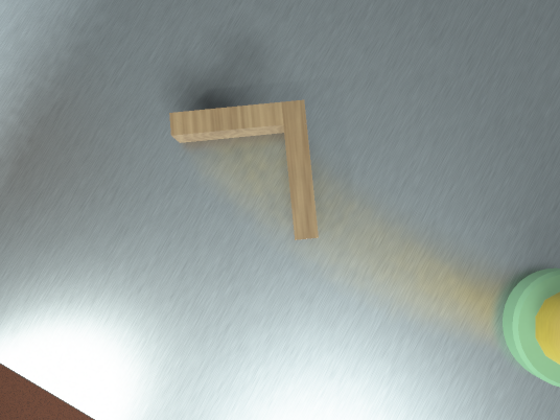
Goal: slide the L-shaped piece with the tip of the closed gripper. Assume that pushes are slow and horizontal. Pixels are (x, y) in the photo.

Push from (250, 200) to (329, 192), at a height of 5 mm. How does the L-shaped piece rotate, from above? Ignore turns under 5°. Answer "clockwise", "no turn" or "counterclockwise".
counterclockwise

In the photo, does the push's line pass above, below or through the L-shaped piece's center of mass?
Below it
